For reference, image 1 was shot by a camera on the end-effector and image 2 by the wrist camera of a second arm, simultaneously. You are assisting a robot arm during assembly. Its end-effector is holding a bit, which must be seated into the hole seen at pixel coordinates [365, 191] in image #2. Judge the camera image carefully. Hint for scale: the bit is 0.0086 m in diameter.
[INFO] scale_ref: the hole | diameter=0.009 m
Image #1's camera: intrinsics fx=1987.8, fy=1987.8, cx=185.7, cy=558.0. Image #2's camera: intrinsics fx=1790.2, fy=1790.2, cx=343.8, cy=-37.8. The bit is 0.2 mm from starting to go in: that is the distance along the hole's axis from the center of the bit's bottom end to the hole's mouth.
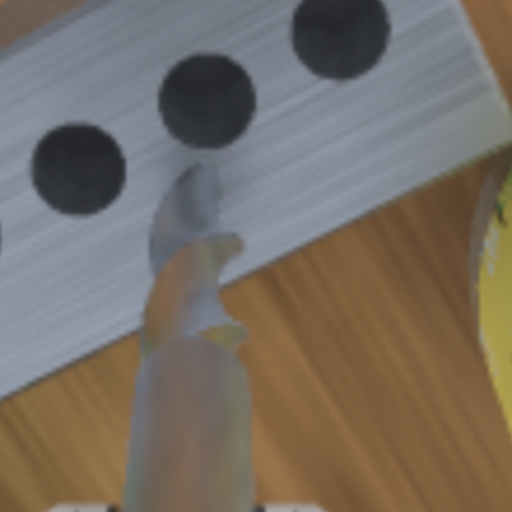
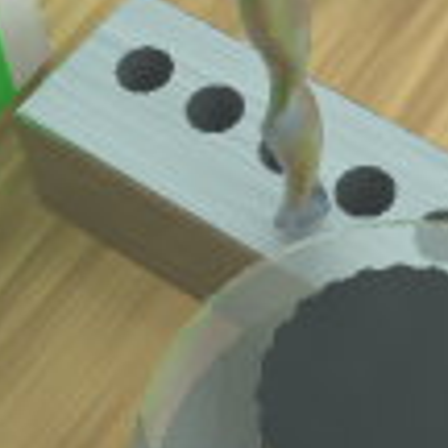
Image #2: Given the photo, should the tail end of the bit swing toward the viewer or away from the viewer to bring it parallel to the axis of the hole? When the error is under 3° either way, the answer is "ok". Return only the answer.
ok
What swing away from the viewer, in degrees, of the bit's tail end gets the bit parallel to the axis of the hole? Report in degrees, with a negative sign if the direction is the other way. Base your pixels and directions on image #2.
-1
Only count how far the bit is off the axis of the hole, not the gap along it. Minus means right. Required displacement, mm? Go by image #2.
-9.2 mm
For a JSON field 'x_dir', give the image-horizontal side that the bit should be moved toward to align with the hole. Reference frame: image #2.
right
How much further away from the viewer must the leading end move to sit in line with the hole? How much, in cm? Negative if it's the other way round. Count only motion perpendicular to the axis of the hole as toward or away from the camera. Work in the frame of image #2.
0.29
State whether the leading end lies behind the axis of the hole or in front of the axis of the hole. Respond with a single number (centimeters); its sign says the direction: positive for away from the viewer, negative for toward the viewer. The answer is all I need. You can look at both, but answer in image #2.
-0.29
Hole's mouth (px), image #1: (207, 101)
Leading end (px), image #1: (198, 204)
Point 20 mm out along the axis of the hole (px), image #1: (209, 166)
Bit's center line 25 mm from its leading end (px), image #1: (195, 298)
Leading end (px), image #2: (302, 215)
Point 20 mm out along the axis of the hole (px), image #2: (358, 108)
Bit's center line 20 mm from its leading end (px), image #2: (290, 130)
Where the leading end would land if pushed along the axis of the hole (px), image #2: (302, 215)
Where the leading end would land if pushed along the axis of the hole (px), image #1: (198, 203)
